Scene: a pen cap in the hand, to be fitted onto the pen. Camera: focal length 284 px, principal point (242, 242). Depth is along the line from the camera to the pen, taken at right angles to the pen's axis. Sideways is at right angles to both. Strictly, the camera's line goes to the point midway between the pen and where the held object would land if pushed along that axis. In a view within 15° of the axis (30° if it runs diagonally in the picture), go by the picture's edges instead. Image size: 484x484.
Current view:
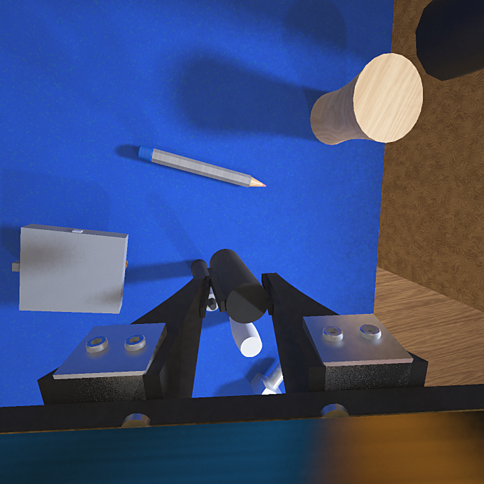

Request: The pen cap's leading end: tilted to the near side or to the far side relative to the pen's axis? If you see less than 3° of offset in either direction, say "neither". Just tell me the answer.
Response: neither

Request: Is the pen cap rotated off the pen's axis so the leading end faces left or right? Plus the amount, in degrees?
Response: 1° right

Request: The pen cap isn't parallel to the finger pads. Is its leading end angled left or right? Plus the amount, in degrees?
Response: 12° left

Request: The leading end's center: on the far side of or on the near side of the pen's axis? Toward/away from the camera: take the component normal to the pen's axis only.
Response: Near side

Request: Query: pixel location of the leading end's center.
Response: (224, 263)

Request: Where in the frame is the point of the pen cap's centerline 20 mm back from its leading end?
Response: (232, 277)

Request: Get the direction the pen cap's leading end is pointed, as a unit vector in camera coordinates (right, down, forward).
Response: [-0.24, -0.24, 0.94]

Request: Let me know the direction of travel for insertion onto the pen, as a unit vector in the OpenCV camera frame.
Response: [-0.25, -0.22, 0.94]

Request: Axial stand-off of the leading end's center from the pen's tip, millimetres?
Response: 12.1 mm

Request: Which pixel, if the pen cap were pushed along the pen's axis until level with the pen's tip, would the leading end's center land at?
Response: (220, 257)

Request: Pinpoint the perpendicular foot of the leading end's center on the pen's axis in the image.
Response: (216, 316)
